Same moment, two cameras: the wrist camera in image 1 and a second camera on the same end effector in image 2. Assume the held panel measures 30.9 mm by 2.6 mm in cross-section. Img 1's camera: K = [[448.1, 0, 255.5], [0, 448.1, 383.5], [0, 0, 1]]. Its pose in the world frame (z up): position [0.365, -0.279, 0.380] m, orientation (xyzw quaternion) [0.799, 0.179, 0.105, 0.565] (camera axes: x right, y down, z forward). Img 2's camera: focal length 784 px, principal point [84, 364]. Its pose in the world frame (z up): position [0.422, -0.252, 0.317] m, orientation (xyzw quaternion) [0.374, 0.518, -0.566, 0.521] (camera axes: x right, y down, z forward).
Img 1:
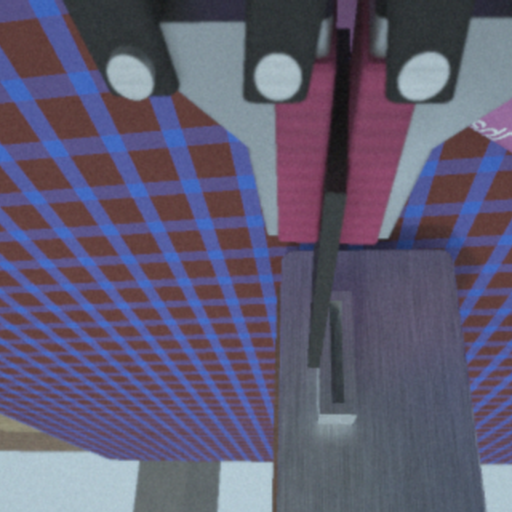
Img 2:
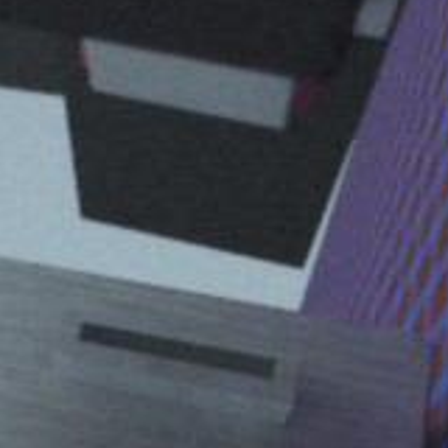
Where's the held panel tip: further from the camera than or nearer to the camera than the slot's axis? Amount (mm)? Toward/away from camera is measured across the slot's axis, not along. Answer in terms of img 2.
Further, 7 mm

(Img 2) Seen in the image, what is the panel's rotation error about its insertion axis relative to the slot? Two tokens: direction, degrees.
clockwise 3

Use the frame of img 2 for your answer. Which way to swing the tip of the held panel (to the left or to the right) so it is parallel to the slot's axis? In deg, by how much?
Right, 1°

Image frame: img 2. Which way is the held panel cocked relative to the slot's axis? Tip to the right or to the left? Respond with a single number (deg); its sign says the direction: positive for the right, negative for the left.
-1

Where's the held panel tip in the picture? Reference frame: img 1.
[316, 308]

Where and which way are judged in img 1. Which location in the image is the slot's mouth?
[336, 349]

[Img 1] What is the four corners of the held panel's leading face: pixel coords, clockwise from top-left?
[313, 255], [323, 255], [319, 368], [307, 367]

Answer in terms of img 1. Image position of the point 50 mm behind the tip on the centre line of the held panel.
[337, 114]

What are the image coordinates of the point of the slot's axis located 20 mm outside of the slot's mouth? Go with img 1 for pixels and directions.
[345, 315]

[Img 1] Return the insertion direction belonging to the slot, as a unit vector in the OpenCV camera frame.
[0.06, 0.34, 0.94]

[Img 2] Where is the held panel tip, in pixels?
[191, 236]

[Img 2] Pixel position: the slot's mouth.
[175, 349]

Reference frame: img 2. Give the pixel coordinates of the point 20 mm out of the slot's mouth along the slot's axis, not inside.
[177, 290]

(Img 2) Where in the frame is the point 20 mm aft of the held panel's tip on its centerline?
[201, 142]

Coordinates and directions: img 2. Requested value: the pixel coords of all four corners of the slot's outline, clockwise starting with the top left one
[82, 321], [277, 359], [274, 379], [77, 340]

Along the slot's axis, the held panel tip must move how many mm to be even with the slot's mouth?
23 mm

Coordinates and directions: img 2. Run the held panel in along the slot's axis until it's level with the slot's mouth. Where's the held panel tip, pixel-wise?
[187, 310]

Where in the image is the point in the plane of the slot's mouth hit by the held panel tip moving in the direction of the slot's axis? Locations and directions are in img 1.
[311, 348]
